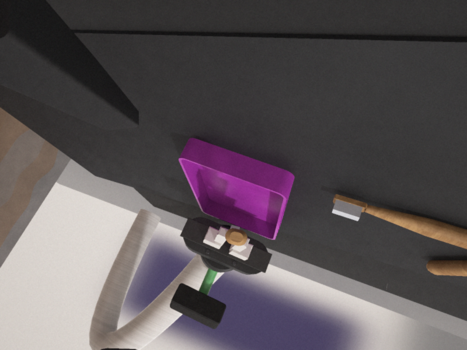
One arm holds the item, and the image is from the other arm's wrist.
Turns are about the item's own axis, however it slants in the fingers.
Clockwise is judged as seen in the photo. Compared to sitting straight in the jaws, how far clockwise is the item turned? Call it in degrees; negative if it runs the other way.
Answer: -9
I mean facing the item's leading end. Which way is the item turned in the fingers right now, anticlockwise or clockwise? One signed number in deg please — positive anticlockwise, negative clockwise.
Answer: 9
